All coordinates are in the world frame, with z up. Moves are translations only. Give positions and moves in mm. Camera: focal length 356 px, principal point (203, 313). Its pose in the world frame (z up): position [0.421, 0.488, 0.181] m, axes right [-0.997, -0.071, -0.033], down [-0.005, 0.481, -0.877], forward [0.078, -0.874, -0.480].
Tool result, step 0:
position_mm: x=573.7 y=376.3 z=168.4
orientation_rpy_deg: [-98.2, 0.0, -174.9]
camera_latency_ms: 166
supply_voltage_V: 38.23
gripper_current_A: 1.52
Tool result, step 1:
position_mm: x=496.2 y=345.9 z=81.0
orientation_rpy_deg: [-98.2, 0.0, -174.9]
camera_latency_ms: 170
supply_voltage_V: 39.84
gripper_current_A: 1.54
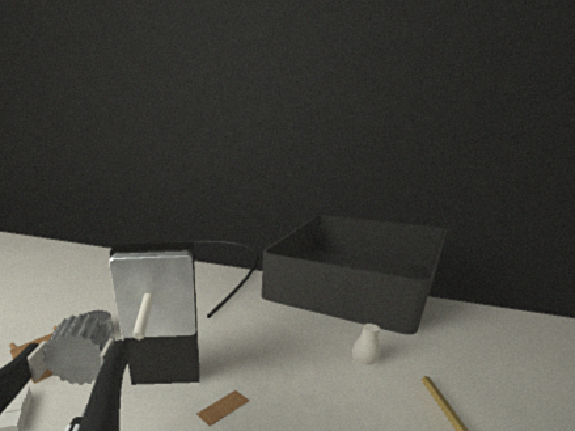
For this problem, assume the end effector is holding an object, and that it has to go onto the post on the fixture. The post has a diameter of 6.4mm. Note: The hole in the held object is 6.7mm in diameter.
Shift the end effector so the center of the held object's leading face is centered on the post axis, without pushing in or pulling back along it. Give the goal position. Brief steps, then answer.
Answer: Now at x=496.2 y=345.9 z=81.0
Move by x=-27.0 y=-2.4 z=-1.1
x: 496.2 - 27.0 = 469.2
y: 345.9 - 2.4 = 343.5
z: 81.0 - 1.1 = 79.9
Answer: x=469.2 y=343.5 z=79.9

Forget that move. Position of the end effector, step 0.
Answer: x=573.7 y=376.3 z=168.4

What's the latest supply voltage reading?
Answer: 39.84 V
